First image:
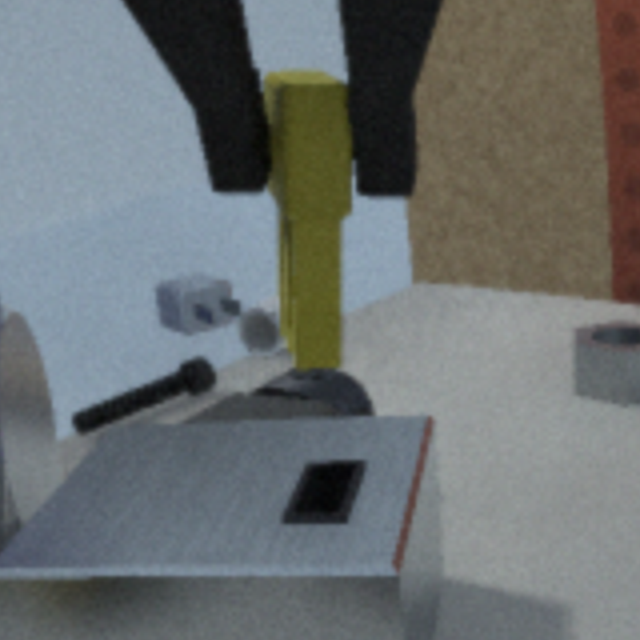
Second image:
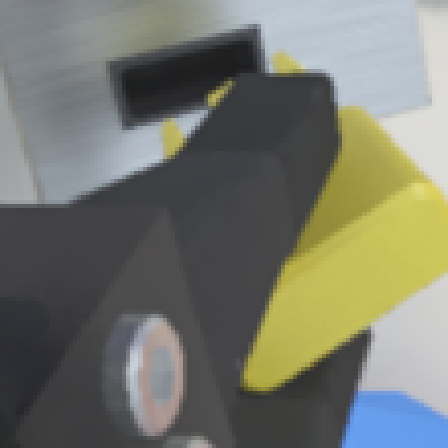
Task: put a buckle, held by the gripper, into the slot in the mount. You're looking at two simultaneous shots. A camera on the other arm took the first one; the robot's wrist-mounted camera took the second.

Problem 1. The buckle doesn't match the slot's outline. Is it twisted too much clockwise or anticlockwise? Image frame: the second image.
anticlockwise
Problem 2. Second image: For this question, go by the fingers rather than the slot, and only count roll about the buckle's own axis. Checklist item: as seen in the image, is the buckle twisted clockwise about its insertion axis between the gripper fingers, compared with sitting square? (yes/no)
No
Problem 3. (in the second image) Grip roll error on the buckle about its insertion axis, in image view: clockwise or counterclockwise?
counterclockwise
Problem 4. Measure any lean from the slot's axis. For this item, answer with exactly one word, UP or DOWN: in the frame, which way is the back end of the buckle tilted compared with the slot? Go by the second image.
DOWN
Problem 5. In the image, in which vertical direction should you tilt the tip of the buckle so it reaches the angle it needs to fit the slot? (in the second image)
Down
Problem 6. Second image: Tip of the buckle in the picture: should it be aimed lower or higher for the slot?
lower
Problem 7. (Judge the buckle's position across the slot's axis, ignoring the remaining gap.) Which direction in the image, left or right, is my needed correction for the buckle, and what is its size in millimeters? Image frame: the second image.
Left, 2.3 mm
